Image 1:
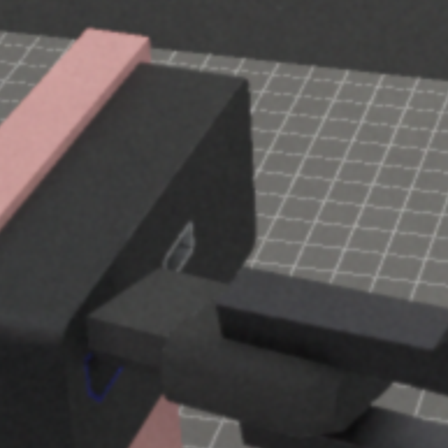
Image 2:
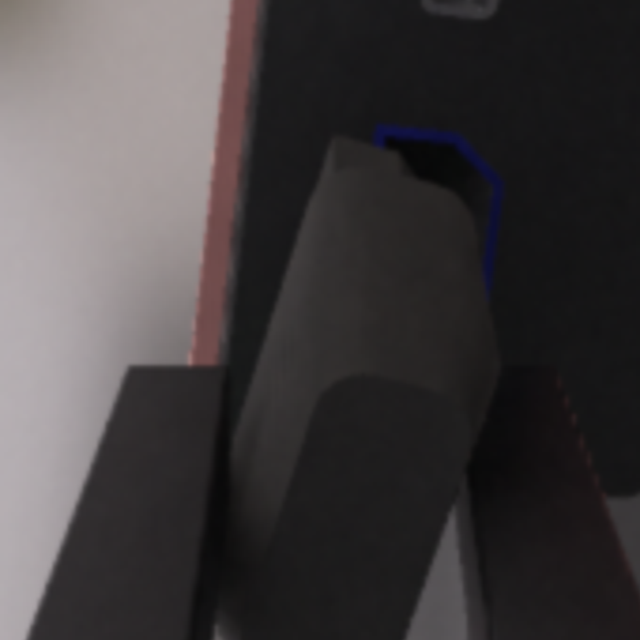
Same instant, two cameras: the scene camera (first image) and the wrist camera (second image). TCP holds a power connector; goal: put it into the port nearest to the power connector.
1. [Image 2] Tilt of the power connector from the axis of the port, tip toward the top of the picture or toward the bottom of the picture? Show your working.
Tip at (350, 265)
30 mm back along its center line: (352, 422)
If it were straight, that would be at (378, 355)
The difference has a component of 67.8 px toward the bottom of the picture
At about 13.67 px/mm, that's 67.8 / 13.67 = 5.0 mm
Its rear end leans asin(5.0 / 30) = 10° that way, so its tip points toward the top of the picture
So: up
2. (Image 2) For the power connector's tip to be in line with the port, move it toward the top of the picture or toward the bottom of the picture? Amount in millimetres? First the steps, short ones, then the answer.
Tip at (350, 265), port at (426, 266)
Gap along the axis ≈ 2.1 mm
Pushed straight in, it lands at (348, 259)
Its miss has a component of 7.7 px toward the top of the picture
Scale that way ≈ 11.14 px/mm
Offset = 7.7 / 11.14 = 0.7 mm
So: down, 0.7 mm
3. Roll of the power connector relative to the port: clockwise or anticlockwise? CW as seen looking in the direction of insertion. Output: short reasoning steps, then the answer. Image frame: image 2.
Across its tip, its midline runs from (296, 249) to (403, 280)
Matched to the port, that would run from (294, 258) to (405, 271)
So it's rolled about 10° clockwise
So: clockwise
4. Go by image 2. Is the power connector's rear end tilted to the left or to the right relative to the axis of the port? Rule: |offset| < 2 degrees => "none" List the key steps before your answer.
Tip at (350, 265)
30 mm back along its center line: (352, 422)
If it were straight, that would be at (378, 355)
The difference has a component of 24.9 px to the left
At about 13.95 px/mm, that's 24.9 / 13.95 = 1.8 mm
Its rear end leans asin(1.8 / 30) = 3° that way, so its tip points to the right
So: left
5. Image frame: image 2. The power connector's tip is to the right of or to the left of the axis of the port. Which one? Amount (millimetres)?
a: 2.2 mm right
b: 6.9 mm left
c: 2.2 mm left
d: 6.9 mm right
b
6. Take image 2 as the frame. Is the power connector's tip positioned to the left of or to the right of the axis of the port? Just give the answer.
left
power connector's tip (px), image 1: (123, 316)
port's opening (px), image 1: (115, 347)
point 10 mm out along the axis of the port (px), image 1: (170, 356)
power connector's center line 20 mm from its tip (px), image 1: (226, 343)
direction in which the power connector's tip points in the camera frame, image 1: [-0.92, -0.22, 0.34]
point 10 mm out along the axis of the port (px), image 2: (439, 292)
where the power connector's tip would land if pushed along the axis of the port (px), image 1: (112, 314)
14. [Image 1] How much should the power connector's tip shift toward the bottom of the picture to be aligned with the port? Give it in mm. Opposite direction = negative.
5.3
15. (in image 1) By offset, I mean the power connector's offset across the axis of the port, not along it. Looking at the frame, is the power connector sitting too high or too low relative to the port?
Too high
